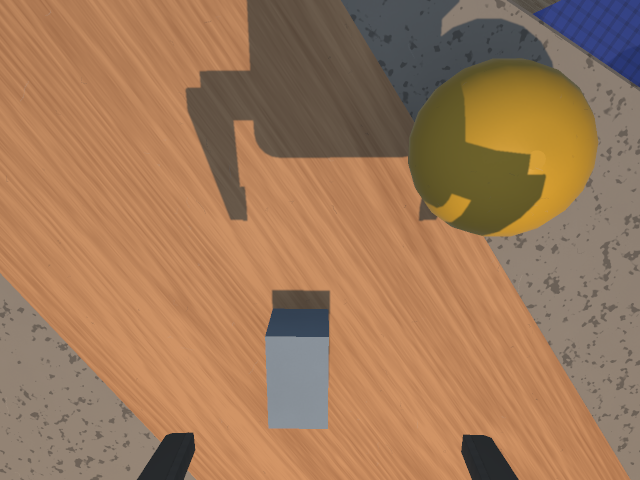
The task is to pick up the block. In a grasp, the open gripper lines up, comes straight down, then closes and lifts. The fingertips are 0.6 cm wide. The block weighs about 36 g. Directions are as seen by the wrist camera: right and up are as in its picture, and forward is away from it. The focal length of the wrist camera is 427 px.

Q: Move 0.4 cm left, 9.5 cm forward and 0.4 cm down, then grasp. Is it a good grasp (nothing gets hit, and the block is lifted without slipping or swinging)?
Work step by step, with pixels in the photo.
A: Open fingertips: (241, 359) and (389, 359)
Their height above the table: 1.2 cm
Way in: clear.
The fingers overlap it by 1.7 cm from their tips.
Width at the pads: 2.8 cm
Once gripped, the pads press on it head-on.
Weight: about 36 g
Center of mass: (299, 367), 0.3 cm horizontally from the middle of where it's gripped
The pads can hold that.
Answer: Yes.

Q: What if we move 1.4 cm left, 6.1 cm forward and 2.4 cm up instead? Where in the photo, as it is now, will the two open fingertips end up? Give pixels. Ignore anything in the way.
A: (204, 314) and (380, 315)
